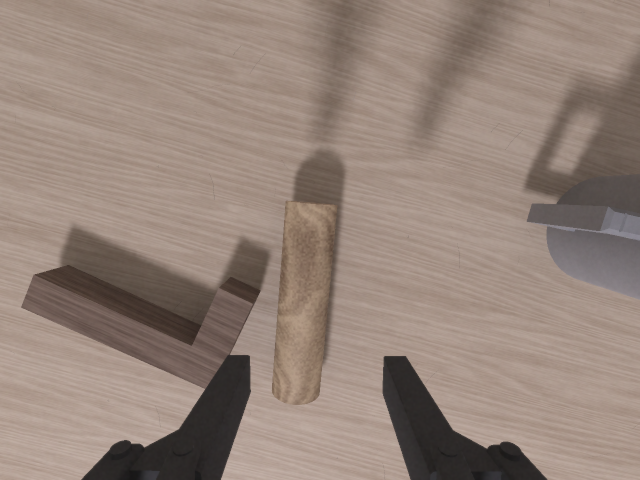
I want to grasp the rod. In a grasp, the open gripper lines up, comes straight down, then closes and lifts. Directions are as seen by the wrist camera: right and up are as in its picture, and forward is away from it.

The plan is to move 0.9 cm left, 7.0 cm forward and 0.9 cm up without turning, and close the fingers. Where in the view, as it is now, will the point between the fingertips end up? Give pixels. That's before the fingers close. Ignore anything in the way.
[303, 313]

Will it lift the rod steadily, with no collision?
No

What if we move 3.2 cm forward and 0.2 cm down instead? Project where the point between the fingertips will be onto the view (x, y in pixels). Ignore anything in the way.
[317, 353]
